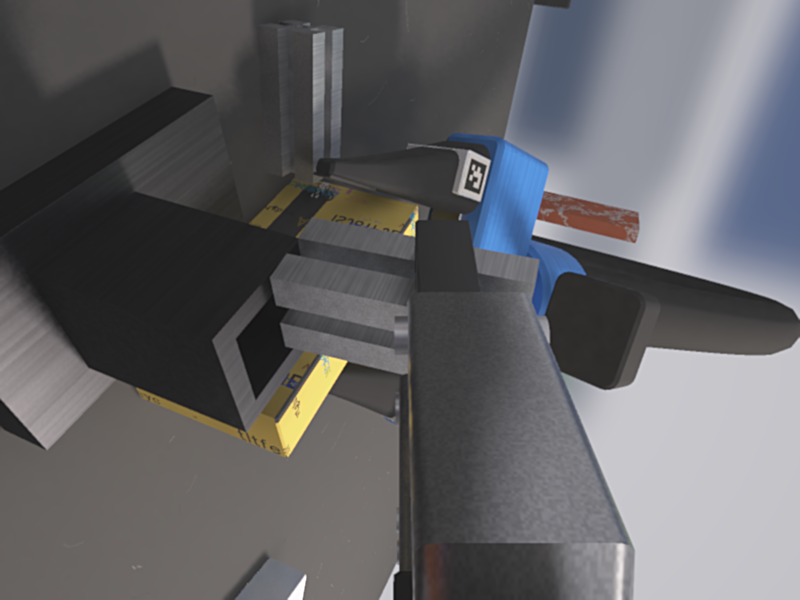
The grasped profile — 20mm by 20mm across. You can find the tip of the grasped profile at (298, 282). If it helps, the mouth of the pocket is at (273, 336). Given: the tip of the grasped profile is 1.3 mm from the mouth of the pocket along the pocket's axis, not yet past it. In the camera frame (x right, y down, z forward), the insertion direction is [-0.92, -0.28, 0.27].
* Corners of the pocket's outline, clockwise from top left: (291, 271), (303, 334), (255, 400), (235, 338)
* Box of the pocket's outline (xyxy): [235, 271, 303, 400]
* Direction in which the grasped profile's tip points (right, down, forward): [-0.96, -0.20, 0.20]
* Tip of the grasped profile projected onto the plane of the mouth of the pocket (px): (293, 280)
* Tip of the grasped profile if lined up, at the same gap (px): (278, 338)
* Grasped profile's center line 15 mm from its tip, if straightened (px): (361, 301)
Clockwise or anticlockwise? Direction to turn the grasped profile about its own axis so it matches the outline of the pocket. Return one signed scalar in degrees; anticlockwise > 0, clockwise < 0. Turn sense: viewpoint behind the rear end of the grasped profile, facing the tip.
0.5
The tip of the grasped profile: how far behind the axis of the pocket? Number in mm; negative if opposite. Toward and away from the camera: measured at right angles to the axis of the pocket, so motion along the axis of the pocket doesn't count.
0.2
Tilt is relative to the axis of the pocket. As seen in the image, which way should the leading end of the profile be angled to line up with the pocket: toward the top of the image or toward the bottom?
top
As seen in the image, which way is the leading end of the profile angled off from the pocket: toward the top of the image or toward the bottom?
bottom
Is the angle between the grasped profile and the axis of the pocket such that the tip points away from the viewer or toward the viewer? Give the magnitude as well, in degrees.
Toward, 3.6°
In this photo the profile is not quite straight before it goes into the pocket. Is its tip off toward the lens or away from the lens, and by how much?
Toward the lens, 3.6°
